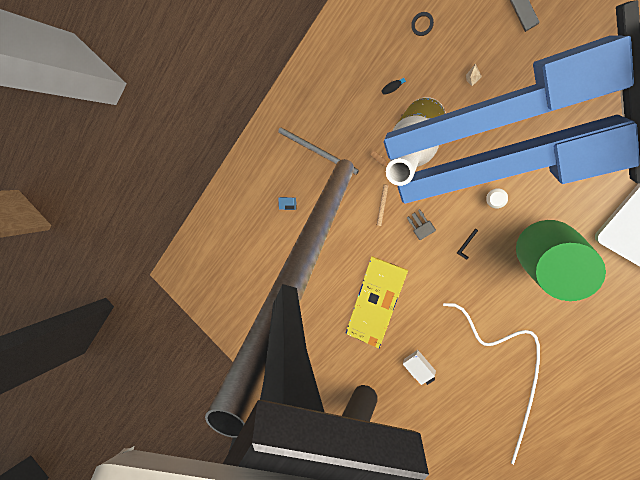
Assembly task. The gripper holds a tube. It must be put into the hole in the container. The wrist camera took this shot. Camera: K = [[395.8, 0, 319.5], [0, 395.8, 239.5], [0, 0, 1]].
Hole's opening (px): (399, 172)
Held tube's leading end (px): (344, 168)
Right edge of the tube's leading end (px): (354, 168)
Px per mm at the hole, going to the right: 1.7
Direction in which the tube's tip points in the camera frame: [0.23, -0.52, 0.82]
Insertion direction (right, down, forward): [0.32, -0.47, 0.82]
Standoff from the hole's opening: 30 mm
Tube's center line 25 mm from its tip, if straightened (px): (330, 184)
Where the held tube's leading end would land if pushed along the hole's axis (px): (358, 152)
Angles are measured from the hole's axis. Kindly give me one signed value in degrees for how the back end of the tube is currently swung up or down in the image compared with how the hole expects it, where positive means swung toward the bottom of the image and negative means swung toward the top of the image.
+3°
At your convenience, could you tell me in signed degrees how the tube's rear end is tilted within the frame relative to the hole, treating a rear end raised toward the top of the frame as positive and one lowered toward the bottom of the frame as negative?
-3°
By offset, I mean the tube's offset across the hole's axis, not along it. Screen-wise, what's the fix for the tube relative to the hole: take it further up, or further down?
Take it further down on the screen.
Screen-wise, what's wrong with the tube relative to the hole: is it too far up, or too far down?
It's too far up on the screen.
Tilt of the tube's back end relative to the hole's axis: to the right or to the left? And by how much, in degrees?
6° right
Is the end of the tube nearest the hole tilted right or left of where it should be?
left
